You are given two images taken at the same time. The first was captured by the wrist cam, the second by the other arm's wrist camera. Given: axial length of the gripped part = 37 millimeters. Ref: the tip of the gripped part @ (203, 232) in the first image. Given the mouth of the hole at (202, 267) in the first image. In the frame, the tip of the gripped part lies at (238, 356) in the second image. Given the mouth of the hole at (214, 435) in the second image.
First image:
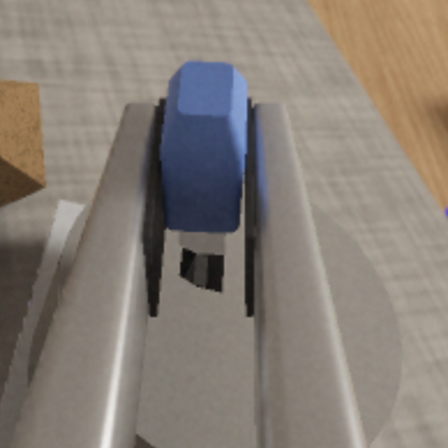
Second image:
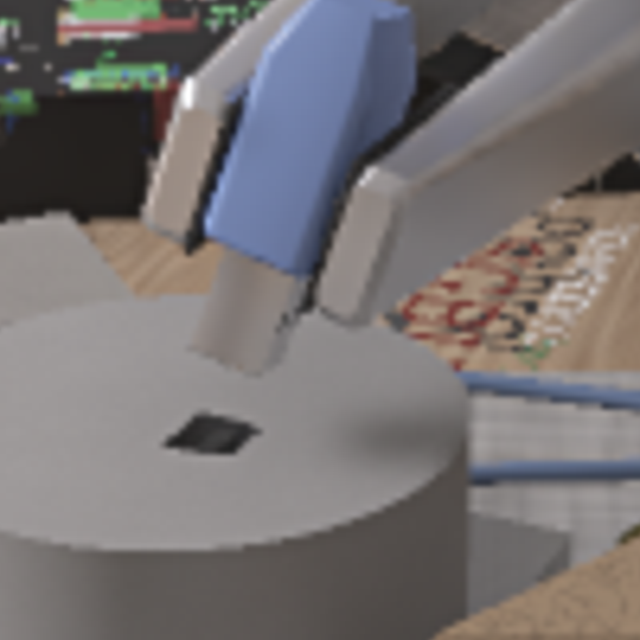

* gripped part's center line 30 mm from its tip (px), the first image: (205, 118)
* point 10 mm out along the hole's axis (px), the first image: (220, 228)
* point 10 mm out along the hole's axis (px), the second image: (211, 344)
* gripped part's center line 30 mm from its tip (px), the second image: (339, 69)
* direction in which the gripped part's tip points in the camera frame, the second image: [-0.29, 0.87, 0.39]
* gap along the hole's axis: 8.9 mm
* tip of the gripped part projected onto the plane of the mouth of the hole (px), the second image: (240, 437)
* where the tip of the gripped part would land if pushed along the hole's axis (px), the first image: (187, 266)

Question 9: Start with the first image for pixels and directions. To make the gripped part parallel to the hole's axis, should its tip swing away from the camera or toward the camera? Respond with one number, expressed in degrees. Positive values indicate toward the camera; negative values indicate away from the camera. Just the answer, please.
+16

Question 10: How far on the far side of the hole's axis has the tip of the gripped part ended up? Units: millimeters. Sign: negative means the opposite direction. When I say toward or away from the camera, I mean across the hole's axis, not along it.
-1.3

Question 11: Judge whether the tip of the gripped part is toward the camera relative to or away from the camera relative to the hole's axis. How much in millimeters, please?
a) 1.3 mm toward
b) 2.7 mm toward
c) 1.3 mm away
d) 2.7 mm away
a

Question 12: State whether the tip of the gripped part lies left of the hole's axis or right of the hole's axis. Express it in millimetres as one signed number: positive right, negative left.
-2.3

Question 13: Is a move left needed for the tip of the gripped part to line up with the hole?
no

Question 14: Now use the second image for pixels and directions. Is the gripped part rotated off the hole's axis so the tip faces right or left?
left

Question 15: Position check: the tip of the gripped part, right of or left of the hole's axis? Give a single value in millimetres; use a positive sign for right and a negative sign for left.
+2.6

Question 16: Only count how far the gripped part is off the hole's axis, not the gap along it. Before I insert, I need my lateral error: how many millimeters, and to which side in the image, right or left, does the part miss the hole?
2.6 mm, right
